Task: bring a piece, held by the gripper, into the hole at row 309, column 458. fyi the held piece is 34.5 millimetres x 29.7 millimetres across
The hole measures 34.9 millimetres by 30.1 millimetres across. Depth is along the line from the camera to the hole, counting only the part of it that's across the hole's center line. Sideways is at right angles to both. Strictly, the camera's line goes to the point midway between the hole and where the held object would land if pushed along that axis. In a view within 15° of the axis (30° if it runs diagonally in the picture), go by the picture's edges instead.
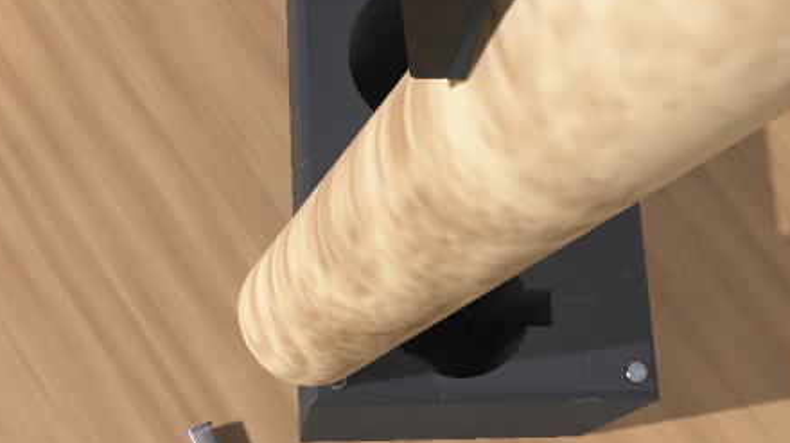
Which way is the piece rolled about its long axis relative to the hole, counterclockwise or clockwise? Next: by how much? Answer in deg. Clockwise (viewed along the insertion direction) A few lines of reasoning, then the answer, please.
Across its tip, its midline runs from (307, 247) to (308, 385)
Matched to the hole, that would run from (305, 247) to (310, 385)
So it's rolled about 1° clockwise
Answer: 1° clockwise
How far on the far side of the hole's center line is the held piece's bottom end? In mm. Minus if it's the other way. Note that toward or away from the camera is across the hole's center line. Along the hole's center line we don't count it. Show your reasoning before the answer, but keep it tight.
Tip at (307, 315), hole at (458, 309)
Gap along the axis ≈ 5.5 mm
Pushed straight in, it lands at (306, 323)
Its miss has a component of 74.3 px toward the camera
Scale that way ≈ 4.52 px/mm
Offset = 74.3 / 4.52 = 16.4 mm
Answer: -16.4
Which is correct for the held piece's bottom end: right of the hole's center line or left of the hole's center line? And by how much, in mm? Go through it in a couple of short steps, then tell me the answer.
Tip at (307, 315), hole at (458, 309)
Gap along the axis ≈ 5.5 mm
Pushed straight in, it lands at (306, 323)
Its miss has a component of 132.1 px left
Scale that way ≈ 4.73 px/mm
Offset = 132.1 / 4.73 = 27.9 mm
Answer: 27.9 mm left
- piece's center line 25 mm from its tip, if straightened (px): (315, 273)
